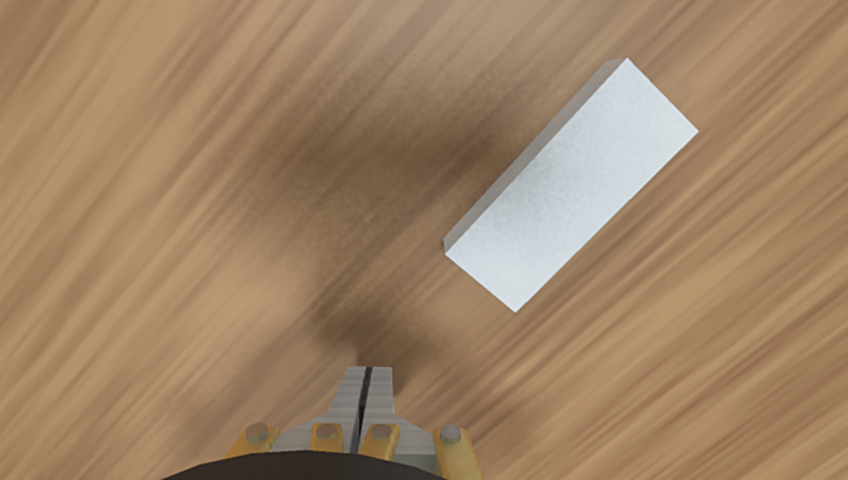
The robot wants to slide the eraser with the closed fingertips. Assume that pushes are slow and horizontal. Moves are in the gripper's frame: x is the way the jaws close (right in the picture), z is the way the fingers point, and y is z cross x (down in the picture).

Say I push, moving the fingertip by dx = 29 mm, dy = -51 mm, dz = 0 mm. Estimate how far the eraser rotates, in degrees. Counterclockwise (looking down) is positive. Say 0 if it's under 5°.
-15

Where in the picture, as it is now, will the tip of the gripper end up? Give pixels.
(482, 221)

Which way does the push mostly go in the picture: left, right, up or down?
up
